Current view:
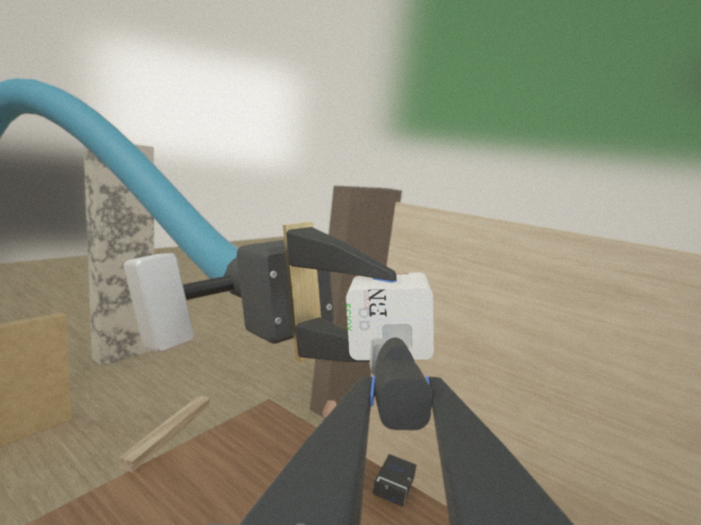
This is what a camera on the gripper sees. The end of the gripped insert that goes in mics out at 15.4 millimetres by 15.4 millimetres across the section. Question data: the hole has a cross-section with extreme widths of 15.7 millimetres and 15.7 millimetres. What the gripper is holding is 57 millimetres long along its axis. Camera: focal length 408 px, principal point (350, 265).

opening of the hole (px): (397, 338)
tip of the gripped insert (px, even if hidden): (385, 352)
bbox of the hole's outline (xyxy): [381, 323, 412, 352]
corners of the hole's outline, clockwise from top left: (381, 324), (412, 323), (412, 351), (382, 352)
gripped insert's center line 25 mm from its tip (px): (392, 371)
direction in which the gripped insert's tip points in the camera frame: [-0.05, -0.12, 0.99]
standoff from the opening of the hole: 16 mm
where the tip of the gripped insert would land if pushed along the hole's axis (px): (386, 339)

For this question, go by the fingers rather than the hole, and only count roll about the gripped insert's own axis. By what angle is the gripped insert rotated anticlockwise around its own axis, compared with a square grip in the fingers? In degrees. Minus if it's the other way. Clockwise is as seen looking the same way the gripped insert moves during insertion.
-5

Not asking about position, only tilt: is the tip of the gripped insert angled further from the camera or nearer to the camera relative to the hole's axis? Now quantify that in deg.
5° further

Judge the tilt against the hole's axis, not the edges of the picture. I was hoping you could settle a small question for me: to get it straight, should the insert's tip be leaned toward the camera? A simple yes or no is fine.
Yes

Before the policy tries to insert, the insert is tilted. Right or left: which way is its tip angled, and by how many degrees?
Left, 9 degrees

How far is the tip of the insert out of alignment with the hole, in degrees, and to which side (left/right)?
9 degrees, left

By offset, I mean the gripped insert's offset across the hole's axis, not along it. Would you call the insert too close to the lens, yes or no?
No

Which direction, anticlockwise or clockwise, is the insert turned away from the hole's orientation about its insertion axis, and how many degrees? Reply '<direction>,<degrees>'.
clockwise,6
